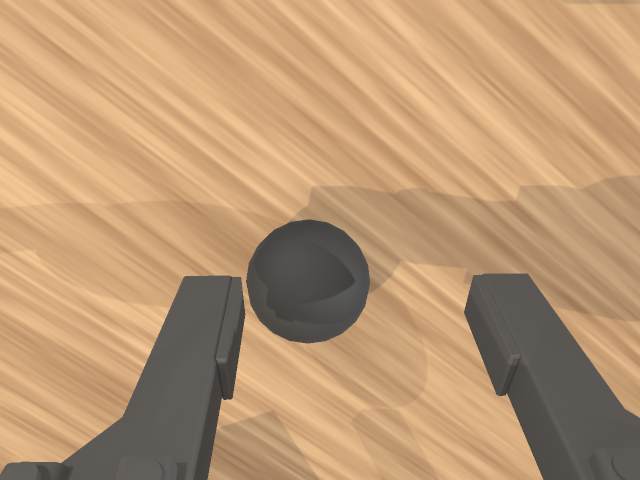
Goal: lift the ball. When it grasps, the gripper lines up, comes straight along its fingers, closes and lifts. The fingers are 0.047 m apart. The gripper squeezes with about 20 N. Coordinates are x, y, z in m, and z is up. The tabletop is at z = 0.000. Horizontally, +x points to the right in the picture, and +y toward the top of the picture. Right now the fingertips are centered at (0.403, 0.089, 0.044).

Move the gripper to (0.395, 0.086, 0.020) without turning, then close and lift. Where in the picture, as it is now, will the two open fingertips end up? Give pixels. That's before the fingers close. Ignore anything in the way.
(226, 272) and (408, 270)

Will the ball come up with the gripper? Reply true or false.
true

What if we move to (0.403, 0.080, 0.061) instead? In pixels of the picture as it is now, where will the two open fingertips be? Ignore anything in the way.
(233, 377) and (496, 374)
